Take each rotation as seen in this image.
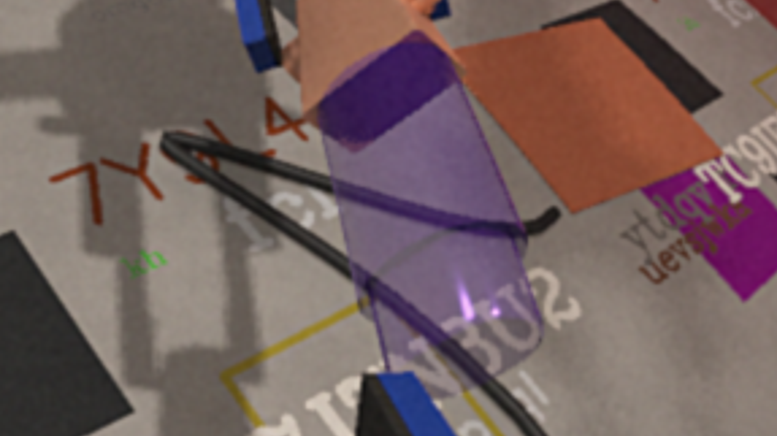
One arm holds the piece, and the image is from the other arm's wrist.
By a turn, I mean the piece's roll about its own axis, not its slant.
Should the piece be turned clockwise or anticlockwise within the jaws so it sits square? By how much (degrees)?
Clockwise, 26.6°
